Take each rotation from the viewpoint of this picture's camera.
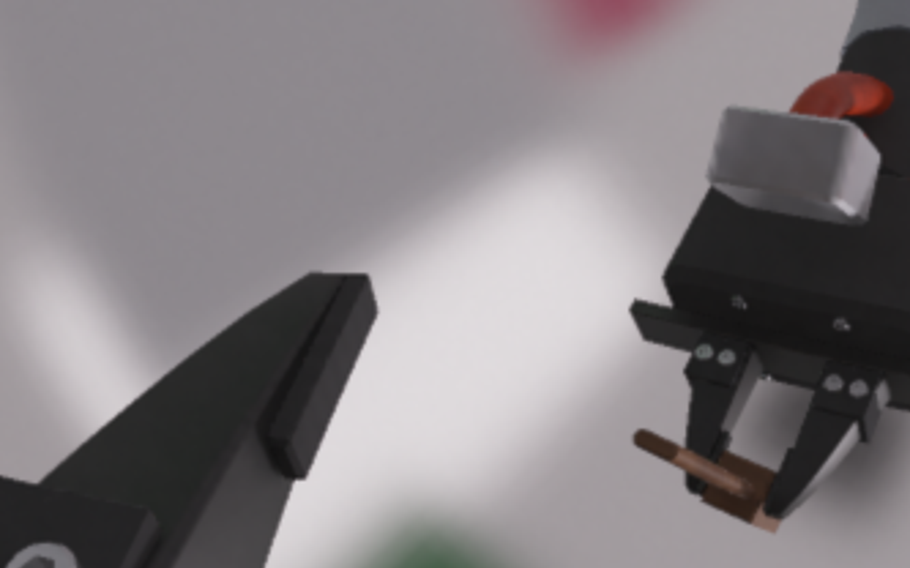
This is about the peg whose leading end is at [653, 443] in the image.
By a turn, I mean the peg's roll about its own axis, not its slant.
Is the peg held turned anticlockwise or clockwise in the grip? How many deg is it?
clockwise, 7 degrees
